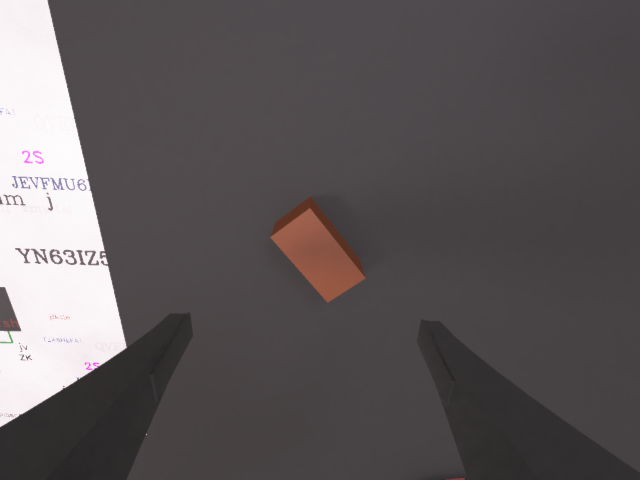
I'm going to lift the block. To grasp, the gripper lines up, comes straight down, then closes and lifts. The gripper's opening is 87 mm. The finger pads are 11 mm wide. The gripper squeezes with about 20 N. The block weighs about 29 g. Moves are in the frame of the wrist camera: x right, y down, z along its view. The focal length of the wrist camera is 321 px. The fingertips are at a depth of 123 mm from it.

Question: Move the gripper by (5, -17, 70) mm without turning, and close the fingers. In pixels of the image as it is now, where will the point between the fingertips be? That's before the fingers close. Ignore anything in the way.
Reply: (319, 267)

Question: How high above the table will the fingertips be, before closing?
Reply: 10 mm

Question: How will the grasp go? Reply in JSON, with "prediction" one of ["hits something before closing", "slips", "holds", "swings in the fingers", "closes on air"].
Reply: {"prediction": "holds"}

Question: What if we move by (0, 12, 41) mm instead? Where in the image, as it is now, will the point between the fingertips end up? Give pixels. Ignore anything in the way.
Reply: (309, 328)

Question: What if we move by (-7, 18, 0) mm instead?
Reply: (288, 375)

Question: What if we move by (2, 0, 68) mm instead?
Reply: (315, 296)

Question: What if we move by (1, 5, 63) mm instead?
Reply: (312, 306)
